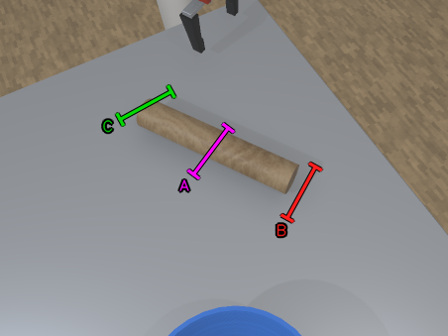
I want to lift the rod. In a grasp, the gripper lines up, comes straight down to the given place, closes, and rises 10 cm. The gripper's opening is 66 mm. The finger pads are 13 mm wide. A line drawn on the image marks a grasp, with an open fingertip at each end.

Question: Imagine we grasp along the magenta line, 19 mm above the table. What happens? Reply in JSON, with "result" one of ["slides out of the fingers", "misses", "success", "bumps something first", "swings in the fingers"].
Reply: {"result": "success"}
